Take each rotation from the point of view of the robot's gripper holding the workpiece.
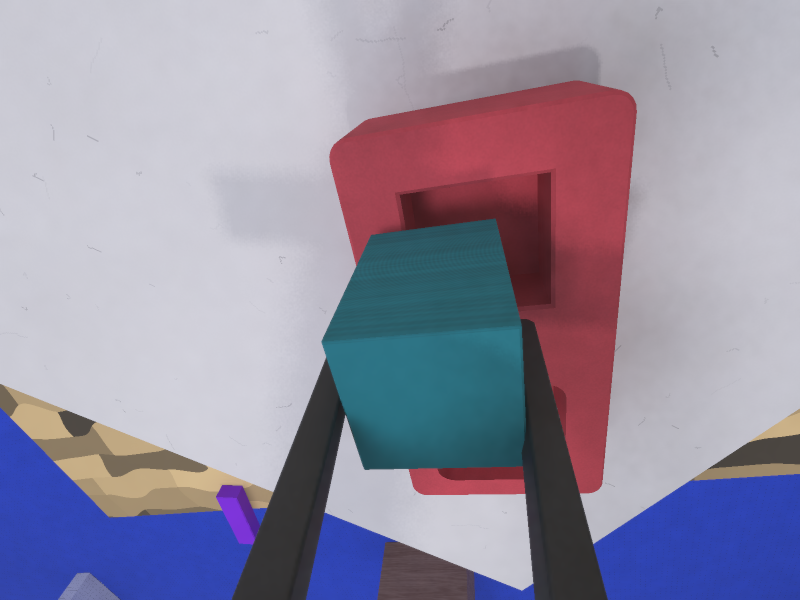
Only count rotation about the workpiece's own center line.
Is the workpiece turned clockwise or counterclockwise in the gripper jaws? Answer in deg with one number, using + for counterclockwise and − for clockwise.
11
